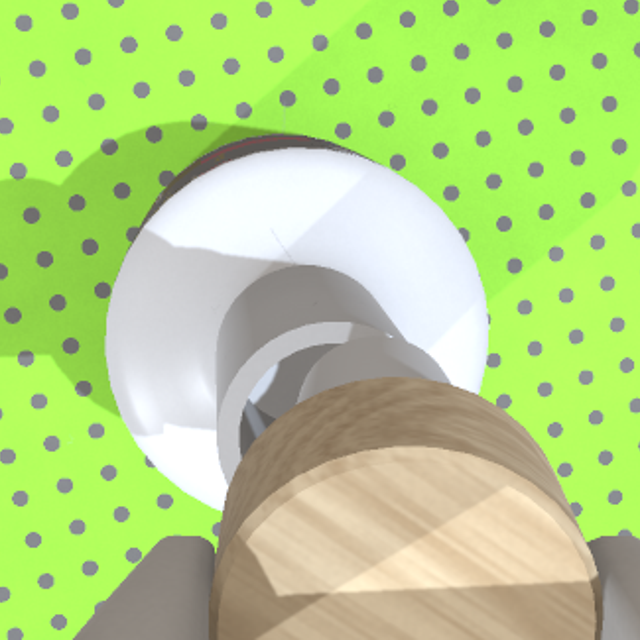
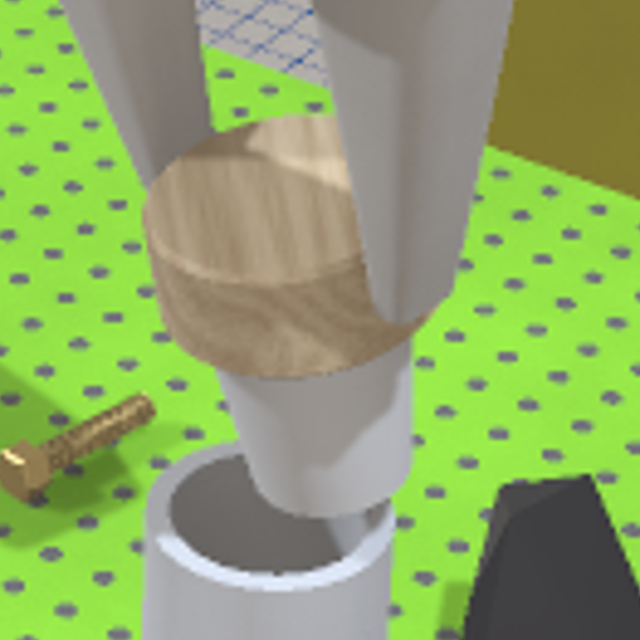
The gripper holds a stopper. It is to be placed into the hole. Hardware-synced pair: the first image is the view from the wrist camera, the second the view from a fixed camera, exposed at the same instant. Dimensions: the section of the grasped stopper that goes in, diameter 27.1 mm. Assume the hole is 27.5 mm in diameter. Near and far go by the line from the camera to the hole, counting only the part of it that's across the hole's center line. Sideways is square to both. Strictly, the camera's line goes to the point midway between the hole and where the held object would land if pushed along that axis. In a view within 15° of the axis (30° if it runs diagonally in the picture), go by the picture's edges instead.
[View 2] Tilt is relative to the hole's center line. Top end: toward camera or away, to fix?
away
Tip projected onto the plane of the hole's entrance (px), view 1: x=367, y=391
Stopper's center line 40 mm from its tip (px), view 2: x=291, y=225
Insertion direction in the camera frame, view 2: [0.02, 0.86, 0.51]
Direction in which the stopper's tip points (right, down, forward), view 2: [0.19, 0.83, 0.52]

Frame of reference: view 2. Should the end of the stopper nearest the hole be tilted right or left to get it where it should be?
left
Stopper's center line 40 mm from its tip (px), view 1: x=401, y=595
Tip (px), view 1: x=375, y=408
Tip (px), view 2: x=332, y=466
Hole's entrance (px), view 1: x=332, y=434
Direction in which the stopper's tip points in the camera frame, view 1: [0.00, -0.24, 0.97]
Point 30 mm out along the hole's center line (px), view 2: x=278, y=330
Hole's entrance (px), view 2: x=269, y=512
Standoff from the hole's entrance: 7.8 mm
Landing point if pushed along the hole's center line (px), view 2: x=330, y=512
